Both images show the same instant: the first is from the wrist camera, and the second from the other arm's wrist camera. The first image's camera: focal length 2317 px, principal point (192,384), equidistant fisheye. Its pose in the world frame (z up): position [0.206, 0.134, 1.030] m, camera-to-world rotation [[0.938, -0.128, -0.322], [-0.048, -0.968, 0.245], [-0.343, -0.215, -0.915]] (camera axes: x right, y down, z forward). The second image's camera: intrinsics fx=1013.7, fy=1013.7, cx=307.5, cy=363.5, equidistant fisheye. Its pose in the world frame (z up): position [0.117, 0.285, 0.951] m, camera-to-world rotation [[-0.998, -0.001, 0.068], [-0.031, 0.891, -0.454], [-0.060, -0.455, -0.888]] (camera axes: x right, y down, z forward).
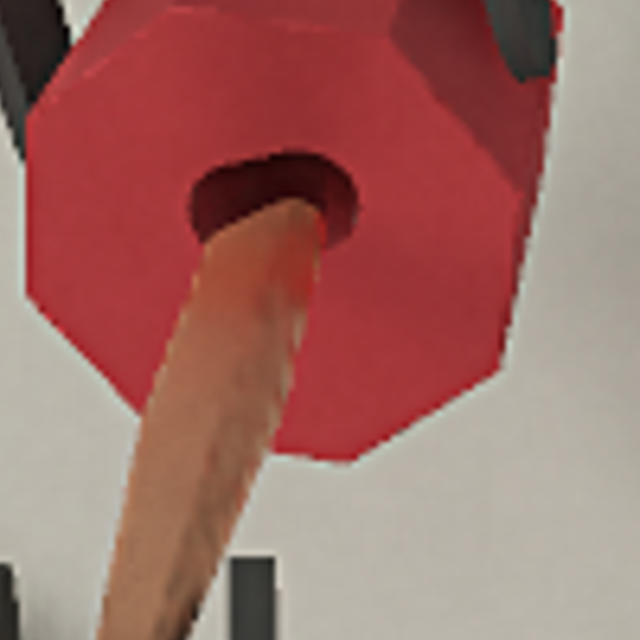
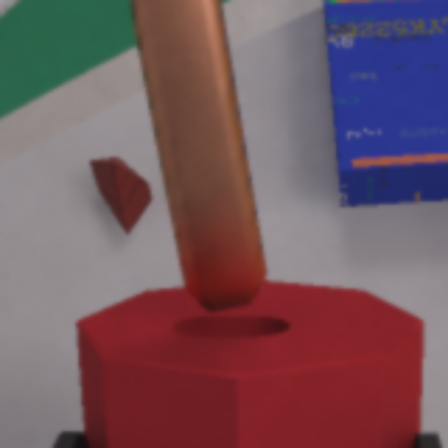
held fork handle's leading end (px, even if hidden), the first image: (269,230)
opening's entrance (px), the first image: (273,208)
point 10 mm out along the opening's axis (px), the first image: (252,256)
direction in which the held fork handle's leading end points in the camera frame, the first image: [0.13, -0.40, 0.91]
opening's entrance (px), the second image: (230,326)
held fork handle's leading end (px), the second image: (230,304)
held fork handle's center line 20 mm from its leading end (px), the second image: (207,180)
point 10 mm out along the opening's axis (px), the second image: (229,262)
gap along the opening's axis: 3.3 mm
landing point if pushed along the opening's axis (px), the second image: (231,324)
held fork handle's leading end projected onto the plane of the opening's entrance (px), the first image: (275,214)

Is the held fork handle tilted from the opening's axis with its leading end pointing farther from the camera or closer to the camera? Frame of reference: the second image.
farther

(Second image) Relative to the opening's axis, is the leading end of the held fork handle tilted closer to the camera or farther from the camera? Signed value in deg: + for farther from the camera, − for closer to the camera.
+7

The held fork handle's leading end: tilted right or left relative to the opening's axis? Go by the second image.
right

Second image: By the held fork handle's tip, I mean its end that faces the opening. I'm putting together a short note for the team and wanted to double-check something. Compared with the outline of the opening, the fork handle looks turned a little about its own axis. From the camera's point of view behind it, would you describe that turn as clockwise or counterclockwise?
Counterclockwise

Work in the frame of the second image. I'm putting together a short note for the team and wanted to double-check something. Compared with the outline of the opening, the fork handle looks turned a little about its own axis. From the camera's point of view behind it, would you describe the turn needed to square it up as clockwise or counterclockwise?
Clockwise

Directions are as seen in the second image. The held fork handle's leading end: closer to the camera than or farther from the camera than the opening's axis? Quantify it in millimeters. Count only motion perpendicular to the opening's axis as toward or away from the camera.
0.7 mm farther
